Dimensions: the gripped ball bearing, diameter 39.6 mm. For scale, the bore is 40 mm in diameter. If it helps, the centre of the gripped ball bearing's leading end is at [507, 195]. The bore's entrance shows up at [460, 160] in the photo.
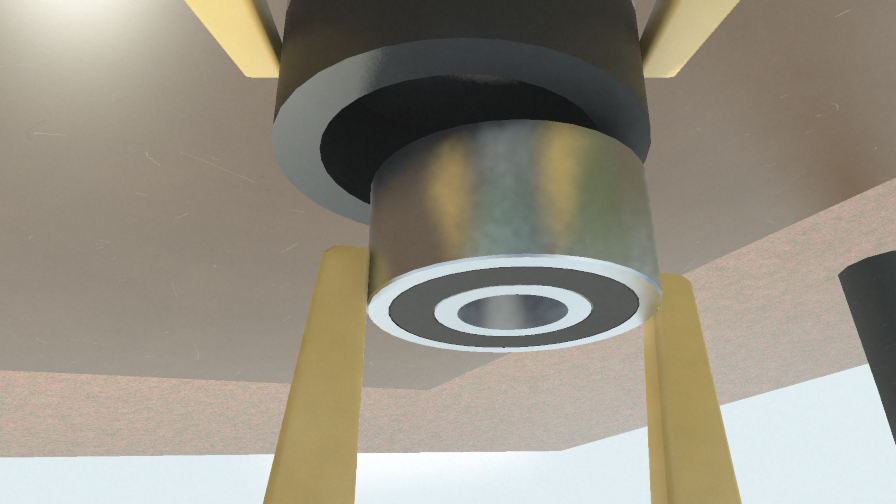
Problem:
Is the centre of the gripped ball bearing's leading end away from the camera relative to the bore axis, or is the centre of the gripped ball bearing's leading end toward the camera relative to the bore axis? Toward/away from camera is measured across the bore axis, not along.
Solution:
Away
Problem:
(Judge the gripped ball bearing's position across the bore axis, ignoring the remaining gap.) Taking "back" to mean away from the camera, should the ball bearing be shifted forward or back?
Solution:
forward
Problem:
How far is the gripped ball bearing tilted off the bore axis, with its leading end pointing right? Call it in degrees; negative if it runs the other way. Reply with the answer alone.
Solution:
0
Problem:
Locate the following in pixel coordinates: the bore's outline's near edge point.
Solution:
[454, 74]
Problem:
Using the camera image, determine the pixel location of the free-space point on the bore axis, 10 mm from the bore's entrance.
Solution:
[461, 223]
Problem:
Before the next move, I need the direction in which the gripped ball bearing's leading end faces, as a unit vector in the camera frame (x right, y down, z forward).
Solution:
[-0.01, -0.91, 0.40]
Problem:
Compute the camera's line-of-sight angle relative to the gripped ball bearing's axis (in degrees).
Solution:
62 degrees
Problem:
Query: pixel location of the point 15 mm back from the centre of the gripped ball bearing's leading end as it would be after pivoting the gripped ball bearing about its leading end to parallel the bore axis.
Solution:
[510, 292]
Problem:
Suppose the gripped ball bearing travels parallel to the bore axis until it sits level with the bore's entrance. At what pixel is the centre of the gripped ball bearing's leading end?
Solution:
[506, 172]
